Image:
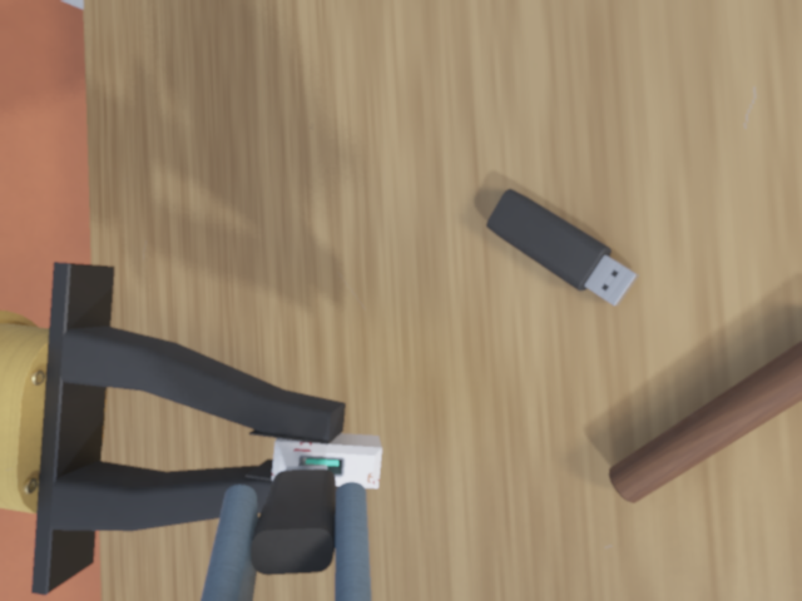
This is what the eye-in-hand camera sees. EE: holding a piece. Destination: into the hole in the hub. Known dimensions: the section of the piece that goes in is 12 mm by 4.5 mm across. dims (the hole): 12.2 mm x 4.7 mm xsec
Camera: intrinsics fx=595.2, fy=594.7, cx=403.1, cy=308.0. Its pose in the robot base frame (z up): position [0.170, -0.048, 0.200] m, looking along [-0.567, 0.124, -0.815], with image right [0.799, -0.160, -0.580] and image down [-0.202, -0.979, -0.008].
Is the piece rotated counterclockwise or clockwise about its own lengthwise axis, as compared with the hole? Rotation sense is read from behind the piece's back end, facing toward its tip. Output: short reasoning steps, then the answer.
Across its tip, its midline runs from (285, 473) to (327, 472)
Matched to the hole, that would run from (285, 472) to (327, 474)
So it's rolled about 5° counterclockwise
So: counterclockwise
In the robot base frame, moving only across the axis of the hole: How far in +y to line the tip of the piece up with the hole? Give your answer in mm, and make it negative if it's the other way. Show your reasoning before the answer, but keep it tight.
Move right ≈ 4.0 mm, along [0.70, -0.28, -0.66]
Move away from the camera ≈ -1.3 mm, along [-0.33, -0.94, 0.05]
y: 4.0 × -0.28 + -1.3 × -0.94 = 0.1 mm
So: 0.1
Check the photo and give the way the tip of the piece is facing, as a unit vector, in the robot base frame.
[-0.65, 0.16, -0.75]
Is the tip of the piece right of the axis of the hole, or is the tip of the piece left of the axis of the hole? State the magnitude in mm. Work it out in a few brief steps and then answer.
Tip at (307, 473), hole at (321, 466)
Gap along the axis ≈ 3.8 mm
Pushed straight in, it lands at (307, 469)
Its miss has a component of 13.5 px left
Scale that way ≈ 3.41 px/mm
Offset = 13.5 / 3.41 = 4.0 mm
So: left, 4.0 mm
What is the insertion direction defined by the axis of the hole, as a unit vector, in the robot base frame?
[-0.64, 0.19, -0.75]
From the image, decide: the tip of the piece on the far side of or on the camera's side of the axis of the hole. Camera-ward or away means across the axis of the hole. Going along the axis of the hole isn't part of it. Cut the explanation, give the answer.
far side
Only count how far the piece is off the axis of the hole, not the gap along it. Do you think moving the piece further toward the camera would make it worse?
No
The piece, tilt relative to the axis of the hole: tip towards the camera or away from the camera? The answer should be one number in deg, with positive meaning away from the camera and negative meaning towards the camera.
2
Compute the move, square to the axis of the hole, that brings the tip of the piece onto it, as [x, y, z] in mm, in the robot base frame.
[3.2, 0.1, -2.7]
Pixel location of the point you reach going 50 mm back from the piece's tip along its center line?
(293, 544)
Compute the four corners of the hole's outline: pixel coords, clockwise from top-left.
(301, 457), (343, 459), (341, 475), (300, 472)
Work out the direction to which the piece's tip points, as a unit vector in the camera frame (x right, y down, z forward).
[-0.11, -0.02, 0.99]
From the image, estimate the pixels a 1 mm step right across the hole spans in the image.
3.4
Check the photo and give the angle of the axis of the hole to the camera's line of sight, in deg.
18°
